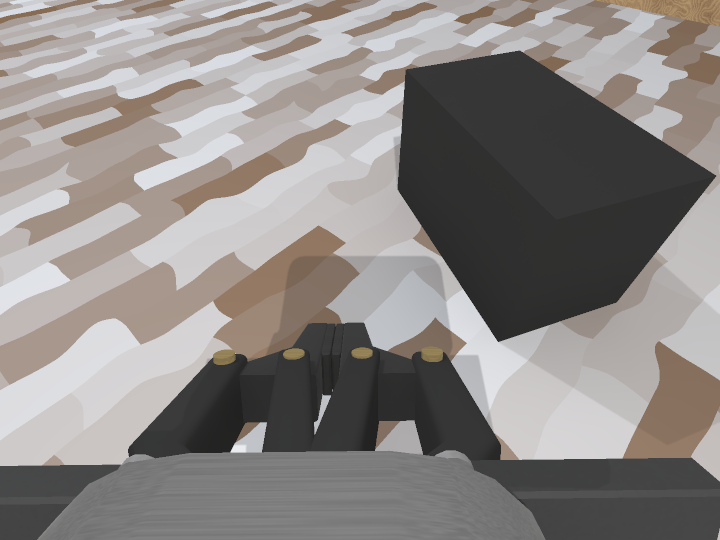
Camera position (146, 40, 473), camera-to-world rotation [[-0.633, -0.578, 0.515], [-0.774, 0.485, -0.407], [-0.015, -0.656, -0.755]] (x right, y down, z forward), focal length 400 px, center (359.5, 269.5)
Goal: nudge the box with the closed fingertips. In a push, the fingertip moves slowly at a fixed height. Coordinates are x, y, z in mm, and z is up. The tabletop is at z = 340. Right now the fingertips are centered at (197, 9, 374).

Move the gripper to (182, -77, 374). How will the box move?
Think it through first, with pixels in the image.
The push goes from (336, 341) to (557, 234).
In the image, it goes mostly right.
The center of mass is at (509, 184). Projected to the push's height, it's at (511, 178).
The push's line passes below the center of mass.
Pushing right, below the center of mass, turns it counterclockwise.
Answer: It slides, and turns counterclockwise by about 25° (seen from above).
